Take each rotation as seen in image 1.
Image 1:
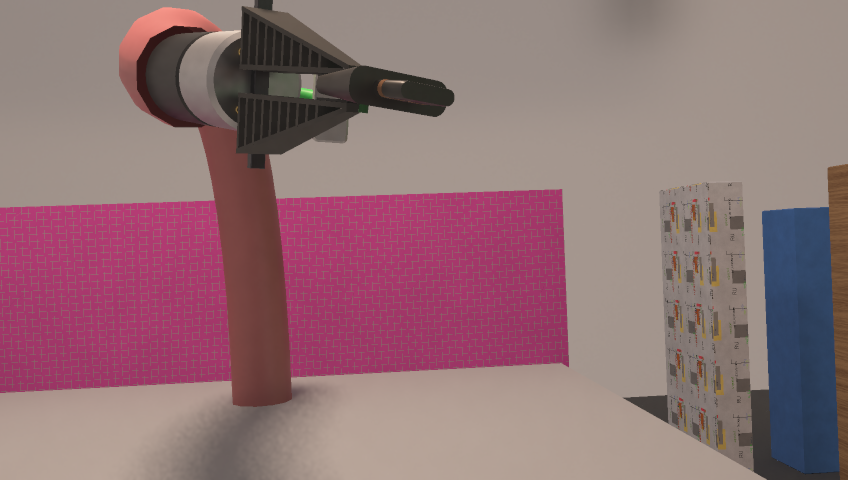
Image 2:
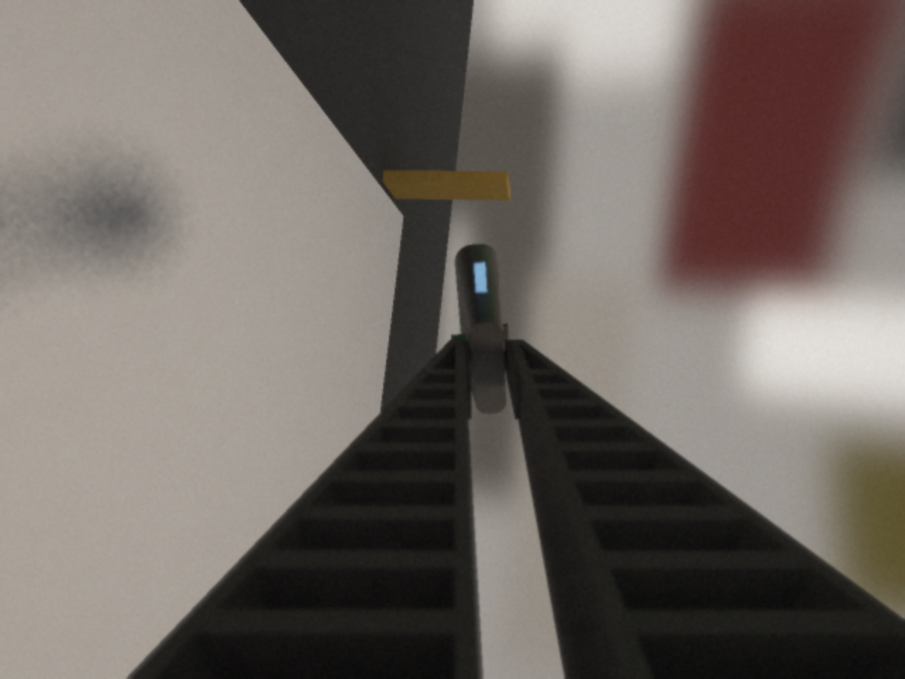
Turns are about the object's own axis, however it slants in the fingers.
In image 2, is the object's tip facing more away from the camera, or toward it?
Away
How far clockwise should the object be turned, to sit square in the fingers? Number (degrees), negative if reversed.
-5
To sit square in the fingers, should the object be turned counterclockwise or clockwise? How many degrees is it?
Counterclockwise, 5 deg
